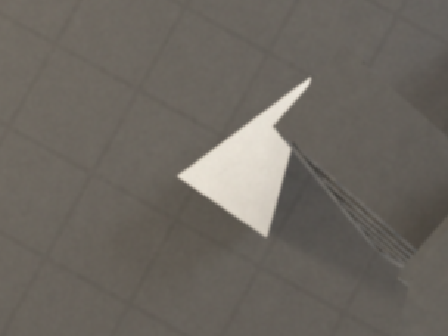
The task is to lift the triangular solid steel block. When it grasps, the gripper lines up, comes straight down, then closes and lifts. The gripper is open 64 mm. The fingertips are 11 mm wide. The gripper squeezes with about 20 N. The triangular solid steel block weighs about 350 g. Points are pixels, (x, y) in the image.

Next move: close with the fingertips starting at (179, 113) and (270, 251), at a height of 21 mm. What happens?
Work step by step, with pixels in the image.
Way in: clear.
The fingers overlap it by 22 mm from their tips.
Width at the pads: 35 mm
Once gripped, the pads press on it head-on.
Weight: about 350 g
Center of mass: (248, 164), 14 mm horizontally from the middle of where it's gripped
The pads can hold that.
Answer: It's held firmly, and lifts cleanly.
